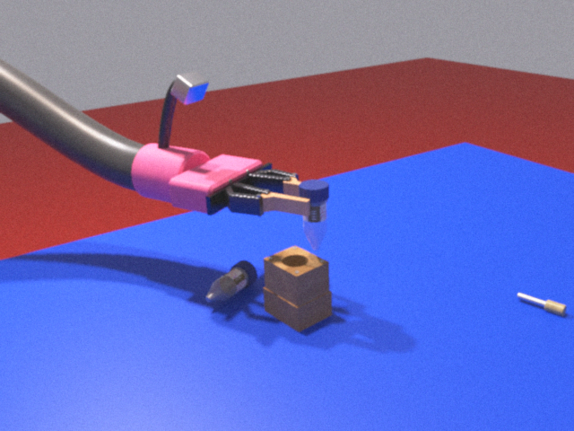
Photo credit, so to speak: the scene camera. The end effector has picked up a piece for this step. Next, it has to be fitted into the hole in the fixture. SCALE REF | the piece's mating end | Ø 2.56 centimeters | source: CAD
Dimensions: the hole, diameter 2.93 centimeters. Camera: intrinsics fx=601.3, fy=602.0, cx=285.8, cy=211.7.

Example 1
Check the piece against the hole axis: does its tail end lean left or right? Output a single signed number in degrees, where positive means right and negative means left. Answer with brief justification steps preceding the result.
Tip at (315, 249)
50 mm back along its center line: (314, 206)
If it were straight, that would be at (314, 206)
The difference has a component of 0.3 px left
At about 0.94 px/mm, that's 0.3 / 0.94 = 0.3 mm
Its tail end leans asin(0.3 / 50) = 0° that way
=> 0
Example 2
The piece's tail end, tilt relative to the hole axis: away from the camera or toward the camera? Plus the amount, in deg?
away, 1°
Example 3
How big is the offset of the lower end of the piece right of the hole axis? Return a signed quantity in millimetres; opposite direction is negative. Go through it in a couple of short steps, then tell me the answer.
Tip at (315, 249), hole at (295, 260)
Gap along the axis ≈ 6.8 mm
Pushed straight in, it lands at (316, 254)
Its miss has a component of 21.1 px right
Scale that way ≈ 0.91 px/mm
Offset = 21.1 / 0.91 = 23.2 mm
=> 23.2
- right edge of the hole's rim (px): (308, 260)
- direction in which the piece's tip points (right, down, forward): [0.05, 0.92, 0.38]
